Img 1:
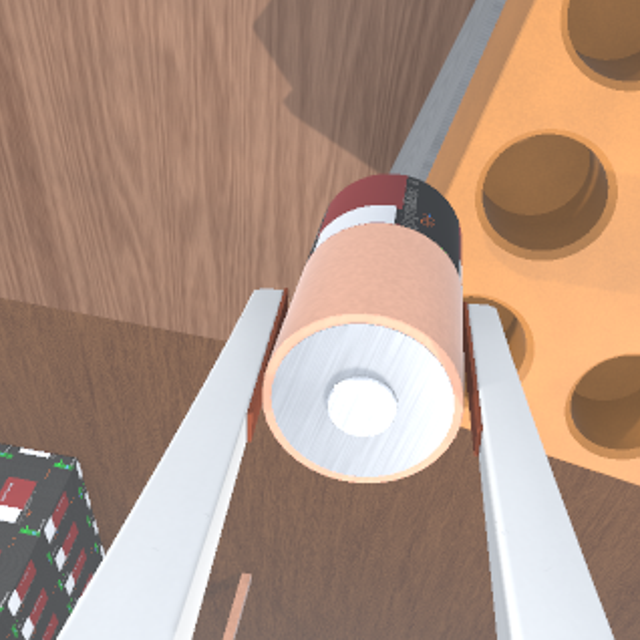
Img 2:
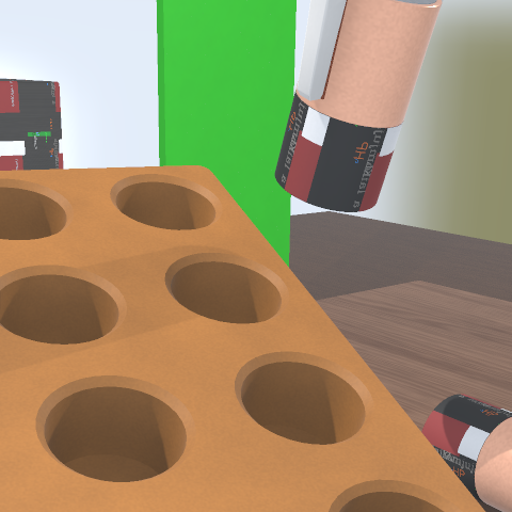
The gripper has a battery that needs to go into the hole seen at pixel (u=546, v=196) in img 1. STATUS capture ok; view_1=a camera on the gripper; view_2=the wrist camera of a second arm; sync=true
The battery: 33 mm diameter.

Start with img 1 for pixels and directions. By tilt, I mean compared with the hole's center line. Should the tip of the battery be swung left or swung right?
It should be swung left.

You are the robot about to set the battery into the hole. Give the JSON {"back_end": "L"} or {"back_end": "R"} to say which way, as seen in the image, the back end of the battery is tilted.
{"back_end": "L"}

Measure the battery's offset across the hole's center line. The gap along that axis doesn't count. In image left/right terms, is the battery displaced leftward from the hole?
Yes

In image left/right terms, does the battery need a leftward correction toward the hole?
No

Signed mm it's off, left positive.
39.4 mm
